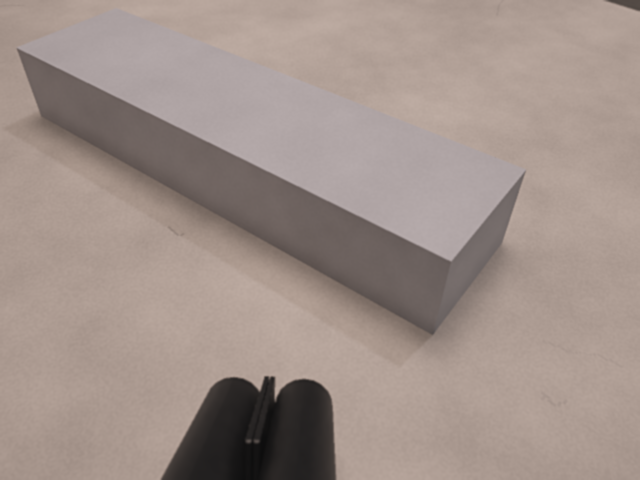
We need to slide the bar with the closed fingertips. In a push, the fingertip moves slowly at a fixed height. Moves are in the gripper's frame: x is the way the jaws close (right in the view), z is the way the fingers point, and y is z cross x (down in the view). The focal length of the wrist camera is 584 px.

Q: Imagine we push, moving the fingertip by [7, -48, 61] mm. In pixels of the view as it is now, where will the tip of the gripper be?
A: [311, 192]

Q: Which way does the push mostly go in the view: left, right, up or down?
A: up

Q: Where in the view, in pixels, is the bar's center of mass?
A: [242, 138]

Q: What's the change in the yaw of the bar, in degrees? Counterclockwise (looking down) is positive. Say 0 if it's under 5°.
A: 15

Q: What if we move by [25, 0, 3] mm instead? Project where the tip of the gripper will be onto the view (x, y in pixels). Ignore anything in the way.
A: [387, 420]
